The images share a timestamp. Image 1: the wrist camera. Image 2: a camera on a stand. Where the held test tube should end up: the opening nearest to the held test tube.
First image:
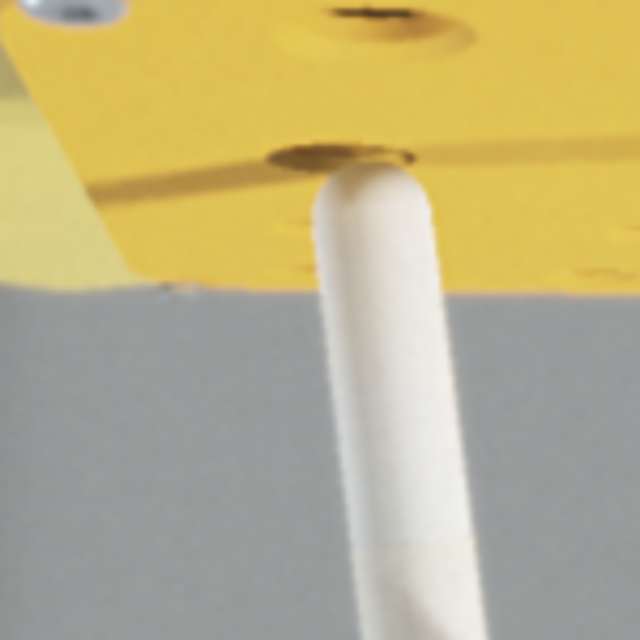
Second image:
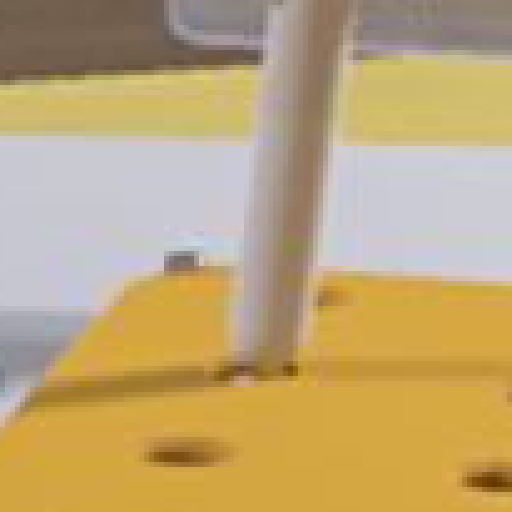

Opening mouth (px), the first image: (340, 159)
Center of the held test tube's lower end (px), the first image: (364, 161)
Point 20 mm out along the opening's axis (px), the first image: (340, 405)
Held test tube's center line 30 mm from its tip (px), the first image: (410, 531)
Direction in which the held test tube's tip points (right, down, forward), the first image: [-0.12, -0.99, 0.08]
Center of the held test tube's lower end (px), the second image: (263, 367)
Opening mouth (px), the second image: (247, 369)
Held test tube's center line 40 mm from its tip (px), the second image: (310, 33)
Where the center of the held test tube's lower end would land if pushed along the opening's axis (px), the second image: (263, 369)
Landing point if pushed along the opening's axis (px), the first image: (364, 158)
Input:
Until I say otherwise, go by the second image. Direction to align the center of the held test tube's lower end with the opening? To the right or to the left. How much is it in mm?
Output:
Left, 1.9 mm
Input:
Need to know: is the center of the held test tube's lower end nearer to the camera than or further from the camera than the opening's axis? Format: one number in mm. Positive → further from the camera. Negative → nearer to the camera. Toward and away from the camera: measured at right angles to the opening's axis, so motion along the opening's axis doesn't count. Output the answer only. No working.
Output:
0.0
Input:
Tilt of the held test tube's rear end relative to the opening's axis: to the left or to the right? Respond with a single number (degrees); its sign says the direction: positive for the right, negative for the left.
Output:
7
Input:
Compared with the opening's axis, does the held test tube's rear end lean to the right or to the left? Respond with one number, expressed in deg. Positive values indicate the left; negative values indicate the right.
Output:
-7
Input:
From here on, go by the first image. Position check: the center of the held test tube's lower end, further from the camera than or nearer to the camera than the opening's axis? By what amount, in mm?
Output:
Nearer, 0.3 mm
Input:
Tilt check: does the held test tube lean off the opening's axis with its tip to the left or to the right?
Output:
Left
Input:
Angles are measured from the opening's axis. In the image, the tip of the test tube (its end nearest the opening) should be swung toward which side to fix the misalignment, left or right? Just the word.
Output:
right
